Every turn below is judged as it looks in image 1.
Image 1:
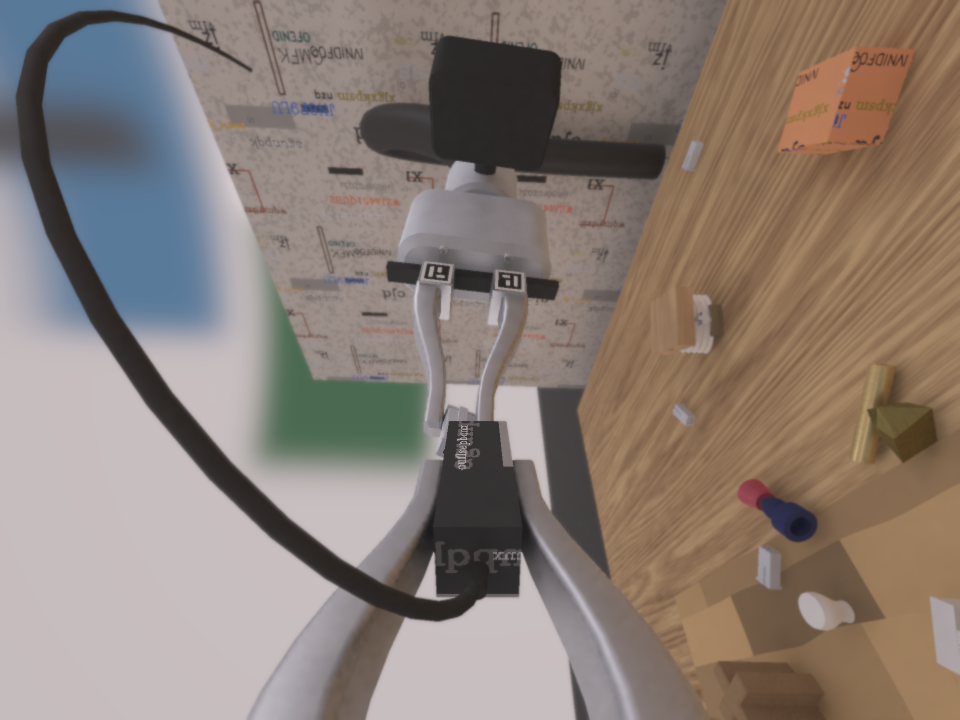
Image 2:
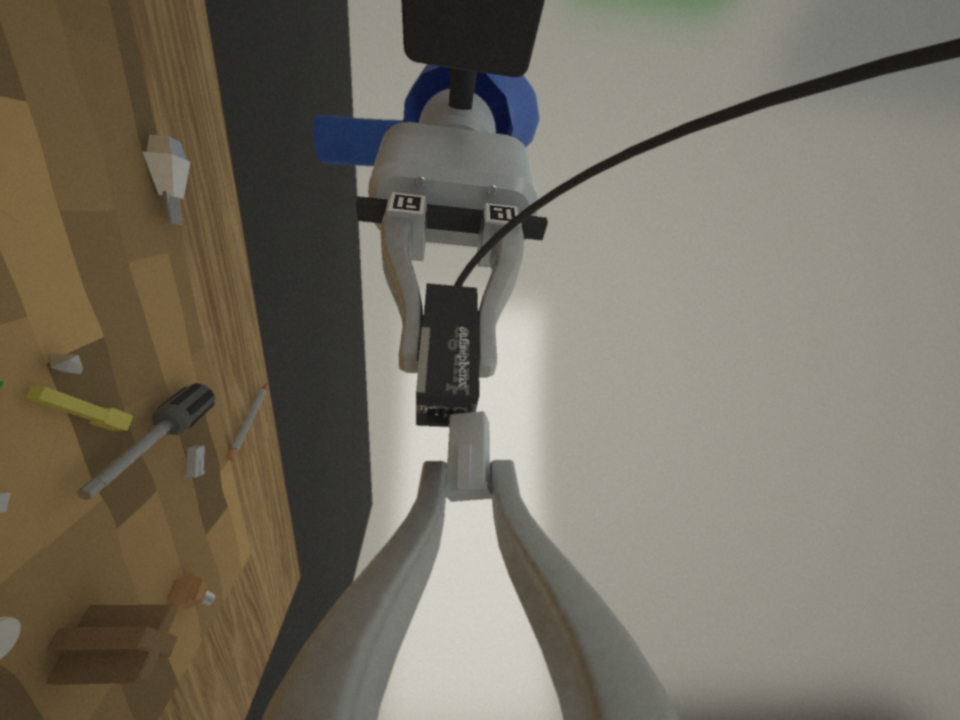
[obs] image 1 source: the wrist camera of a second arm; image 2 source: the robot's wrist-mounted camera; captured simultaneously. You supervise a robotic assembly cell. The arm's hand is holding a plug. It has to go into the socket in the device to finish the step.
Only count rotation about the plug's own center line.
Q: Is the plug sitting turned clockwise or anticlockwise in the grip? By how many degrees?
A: clockwise, 15 degrees
